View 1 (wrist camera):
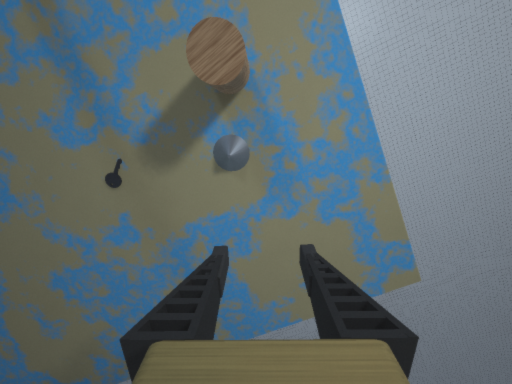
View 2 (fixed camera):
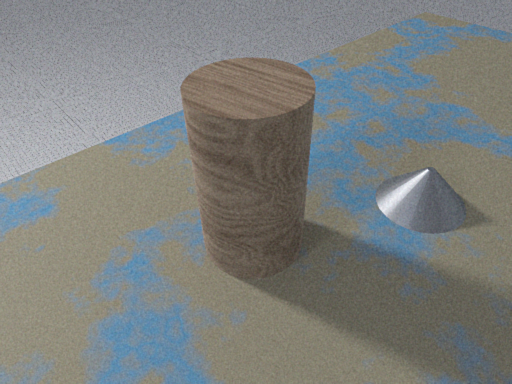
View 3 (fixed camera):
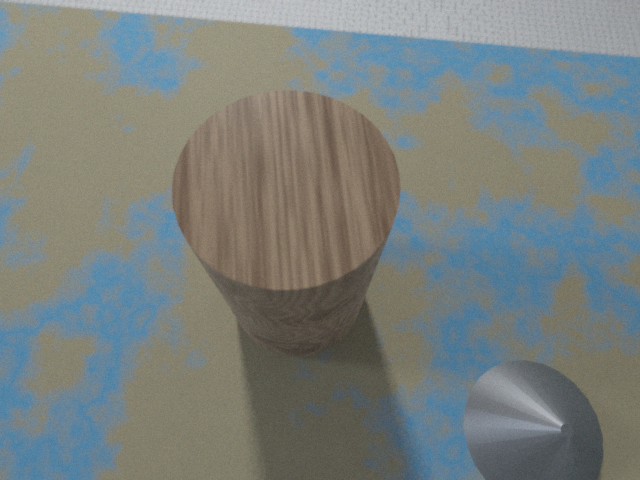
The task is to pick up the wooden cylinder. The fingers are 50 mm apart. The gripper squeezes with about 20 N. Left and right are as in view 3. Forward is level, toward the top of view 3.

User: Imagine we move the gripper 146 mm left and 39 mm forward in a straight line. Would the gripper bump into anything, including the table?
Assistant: No
